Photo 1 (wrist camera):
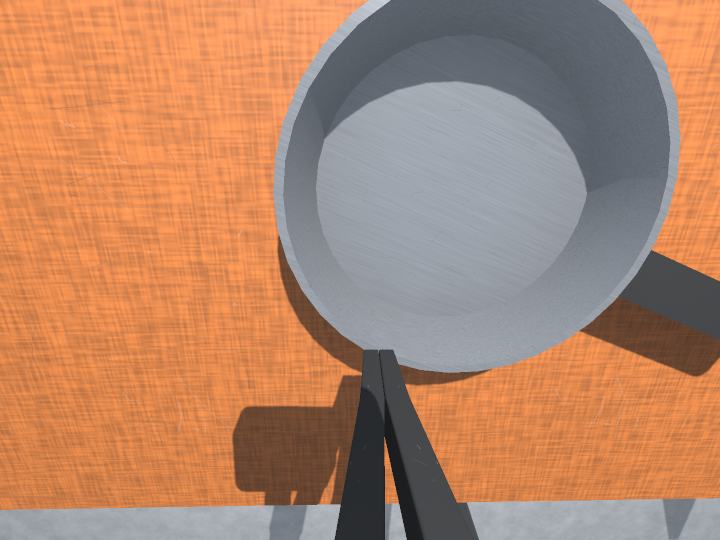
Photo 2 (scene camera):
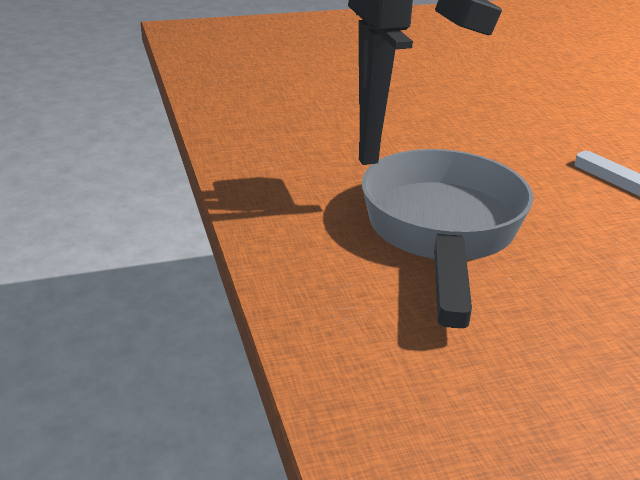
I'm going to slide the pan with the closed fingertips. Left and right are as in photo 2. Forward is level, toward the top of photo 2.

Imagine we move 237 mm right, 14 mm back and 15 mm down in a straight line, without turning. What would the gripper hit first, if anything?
Nothing
